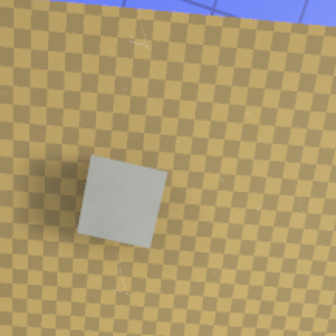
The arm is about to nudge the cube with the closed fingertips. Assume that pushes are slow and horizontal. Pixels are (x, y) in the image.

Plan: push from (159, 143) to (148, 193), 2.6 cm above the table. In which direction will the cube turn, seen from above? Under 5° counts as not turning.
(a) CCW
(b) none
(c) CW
c
